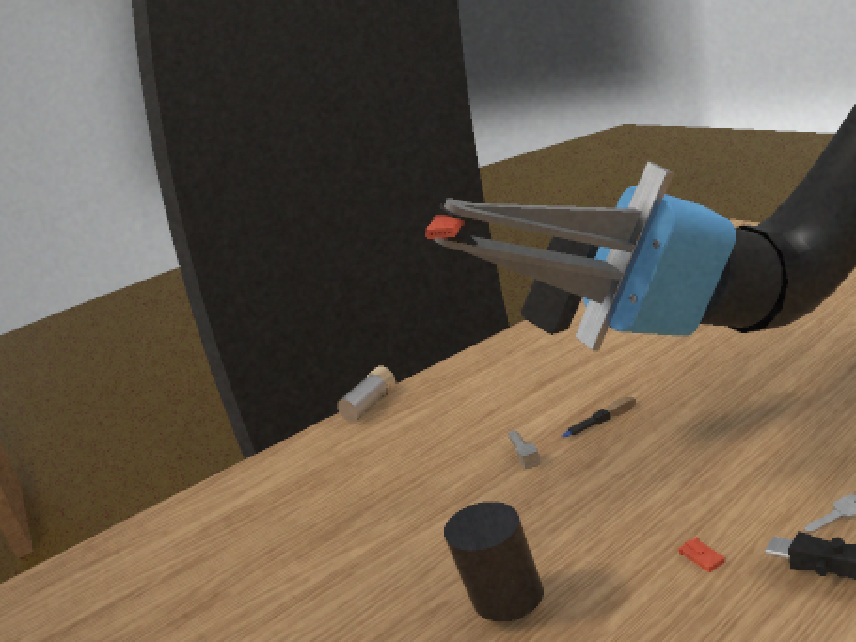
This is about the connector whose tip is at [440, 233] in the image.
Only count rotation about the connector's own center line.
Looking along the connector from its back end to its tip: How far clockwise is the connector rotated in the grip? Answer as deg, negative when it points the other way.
+26.9
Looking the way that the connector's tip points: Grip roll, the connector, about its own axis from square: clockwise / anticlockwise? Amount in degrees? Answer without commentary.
26.9 deg clockwise
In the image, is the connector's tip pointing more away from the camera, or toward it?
toward
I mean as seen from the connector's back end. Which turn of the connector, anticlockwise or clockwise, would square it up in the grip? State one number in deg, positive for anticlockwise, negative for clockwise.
+26.9
